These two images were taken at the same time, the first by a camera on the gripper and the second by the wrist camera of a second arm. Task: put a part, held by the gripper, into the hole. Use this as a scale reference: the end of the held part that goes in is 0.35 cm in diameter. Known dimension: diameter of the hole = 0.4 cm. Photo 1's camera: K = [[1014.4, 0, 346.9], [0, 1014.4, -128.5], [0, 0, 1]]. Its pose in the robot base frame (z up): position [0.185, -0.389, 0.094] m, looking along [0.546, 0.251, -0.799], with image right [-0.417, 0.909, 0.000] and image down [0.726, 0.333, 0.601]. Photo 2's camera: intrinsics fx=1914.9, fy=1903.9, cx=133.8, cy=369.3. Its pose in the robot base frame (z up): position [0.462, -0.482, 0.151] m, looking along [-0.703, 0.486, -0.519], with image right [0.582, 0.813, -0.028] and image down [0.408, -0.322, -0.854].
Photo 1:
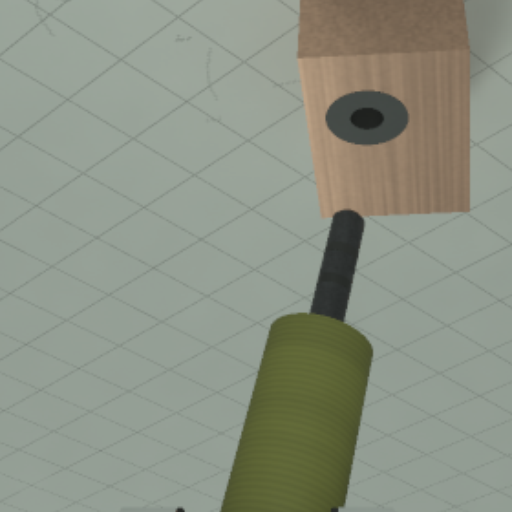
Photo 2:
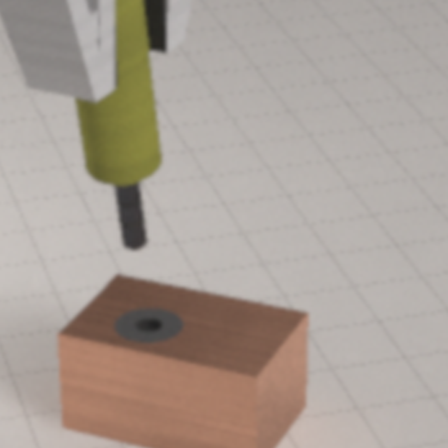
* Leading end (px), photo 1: (350, 216)
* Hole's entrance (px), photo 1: (367, 118)
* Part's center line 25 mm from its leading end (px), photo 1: (293, 462)
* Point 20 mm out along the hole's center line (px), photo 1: (370, 274)
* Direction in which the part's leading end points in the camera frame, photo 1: [0.20, -0.61, 0.77]
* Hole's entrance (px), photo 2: (148, 325)
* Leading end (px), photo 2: (135, 245)
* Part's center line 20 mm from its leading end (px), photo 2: (118, 125)
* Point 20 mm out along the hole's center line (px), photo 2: (145, 198)
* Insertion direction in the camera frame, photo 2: [0.03, 0.85, 0.52]
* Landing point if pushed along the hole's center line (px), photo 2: (138, 330)
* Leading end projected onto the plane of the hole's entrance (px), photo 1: (349, 115)
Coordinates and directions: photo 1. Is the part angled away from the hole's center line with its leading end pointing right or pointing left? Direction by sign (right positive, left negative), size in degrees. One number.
12
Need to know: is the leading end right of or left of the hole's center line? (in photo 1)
Left
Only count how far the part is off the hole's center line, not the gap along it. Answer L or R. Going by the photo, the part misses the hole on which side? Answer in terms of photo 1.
L
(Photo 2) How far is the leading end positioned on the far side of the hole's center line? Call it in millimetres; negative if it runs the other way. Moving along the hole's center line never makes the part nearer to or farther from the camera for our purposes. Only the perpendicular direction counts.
-1.5
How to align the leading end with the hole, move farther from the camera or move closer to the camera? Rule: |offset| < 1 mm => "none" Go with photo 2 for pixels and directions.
Farther
